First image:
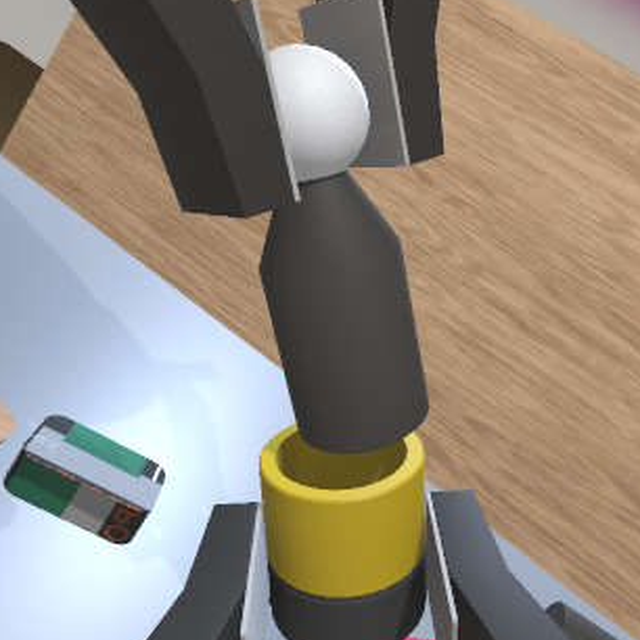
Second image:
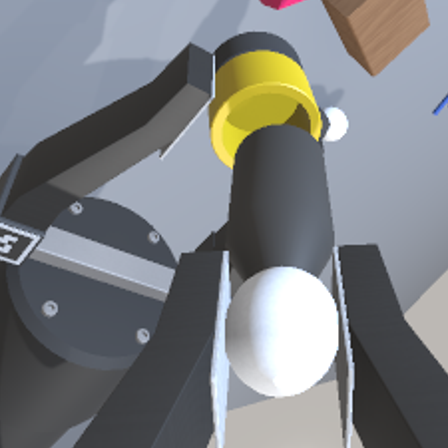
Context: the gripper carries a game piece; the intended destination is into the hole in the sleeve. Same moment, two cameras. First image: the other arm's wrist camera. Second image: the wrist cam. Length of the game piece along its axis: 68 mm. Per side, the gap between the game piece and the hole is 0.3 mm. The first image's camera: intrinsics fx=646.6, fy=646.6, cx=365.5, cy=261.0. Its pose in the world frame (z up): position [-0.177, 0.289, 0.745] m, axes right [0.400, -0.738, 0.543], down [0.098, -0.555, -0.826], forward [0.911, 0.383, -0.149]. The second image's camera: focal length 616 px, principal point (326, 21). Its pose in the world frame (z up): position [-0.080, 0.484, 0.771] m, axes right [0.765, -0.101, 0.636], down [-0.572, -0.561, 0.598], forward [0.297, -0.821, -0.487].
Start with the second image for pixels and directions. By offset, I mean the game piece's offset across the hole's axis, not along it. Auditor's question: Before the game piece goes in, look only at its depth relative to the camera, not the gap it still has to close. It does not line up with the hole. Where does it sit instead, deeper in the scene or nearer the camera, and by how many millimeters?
Deeper in the scene, 5.1 mm
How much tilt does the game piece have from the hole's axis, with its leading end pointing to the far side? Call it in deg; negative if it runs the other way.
5.0
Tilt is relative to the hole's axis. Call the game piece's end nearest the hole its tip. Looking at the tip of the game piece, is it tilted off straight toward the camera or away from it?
Away
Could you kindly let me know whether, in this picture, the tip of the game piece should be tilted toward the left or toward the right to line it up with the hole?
The tip should be tilted toward the left.
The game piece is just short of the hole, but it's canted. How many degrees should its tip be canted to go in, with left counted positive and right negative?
+7.2°
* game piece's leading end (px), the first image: (363, 415)
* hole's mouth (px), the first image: (341, 451)
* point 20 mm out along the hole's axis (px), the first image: (336, 356)
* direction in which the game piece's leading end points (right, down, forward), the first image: [0.18, 0.94, 0.28]
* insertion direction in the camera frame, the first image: [0.04, 0.97, 0.25]
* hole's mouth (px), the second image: (267, 131)
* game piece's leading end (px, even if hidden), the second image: (279, 162)
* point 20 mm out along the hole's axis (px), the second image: (276, 175)
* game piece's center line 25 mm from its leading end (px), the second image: (280, 221)
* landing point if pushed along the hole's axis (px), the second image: (274, 144)
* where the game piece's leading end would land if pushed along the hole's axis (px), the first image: (365, 456)
